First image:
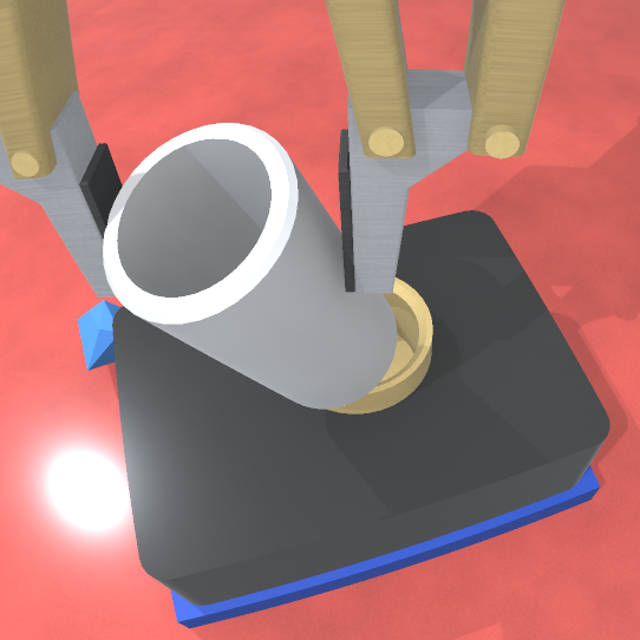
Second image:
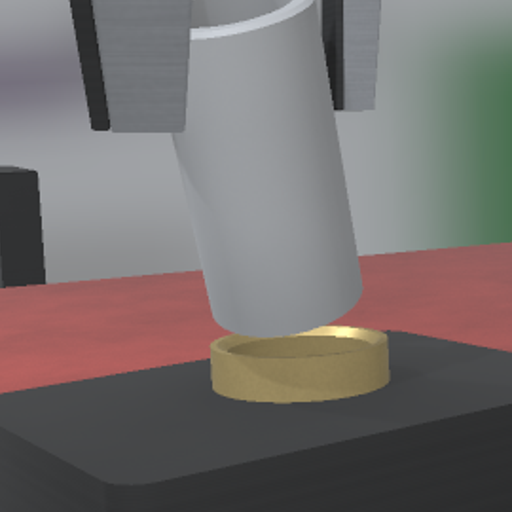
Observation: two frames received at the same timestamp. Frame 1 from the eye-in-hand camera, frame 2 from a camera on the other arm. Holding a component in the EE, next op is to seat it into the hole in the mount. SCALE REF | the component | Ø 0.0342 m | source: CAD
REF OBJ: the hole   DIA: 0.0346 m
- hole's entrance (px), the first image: (355, 328)
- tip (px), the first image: (328, 339)
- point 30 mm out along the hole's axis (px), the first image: (347, 252)
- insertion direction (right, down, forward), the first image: [0.04, 0.56, 0.83]
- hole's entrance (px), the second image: (298, 340)
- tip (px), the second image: (286, 296)
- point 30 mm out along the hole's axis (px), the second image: (292, 213)
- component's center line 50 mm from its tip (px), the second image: (245, 86)
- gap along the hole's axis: 12.5 mm
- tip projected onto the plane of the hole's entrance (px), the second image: (289, 351)
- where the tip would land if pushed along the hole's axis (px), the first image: (333, 367)

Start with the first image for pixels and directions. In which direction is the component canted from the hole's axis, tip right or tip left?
right

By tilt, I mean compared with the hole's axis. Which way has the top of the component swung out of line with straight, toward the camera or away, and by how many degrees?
Toward the camera, 16°

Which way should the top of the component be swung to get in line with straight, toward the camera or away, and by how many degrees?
Away from the camera, 16°

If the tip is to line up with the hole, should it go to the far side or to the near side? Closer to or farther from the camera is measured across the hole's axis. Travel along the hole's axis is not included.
far side

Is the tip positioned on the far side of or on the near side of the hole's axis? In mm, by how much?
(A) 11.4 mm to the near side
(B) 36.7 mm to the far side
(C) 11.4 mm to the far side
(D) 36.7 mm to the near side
A
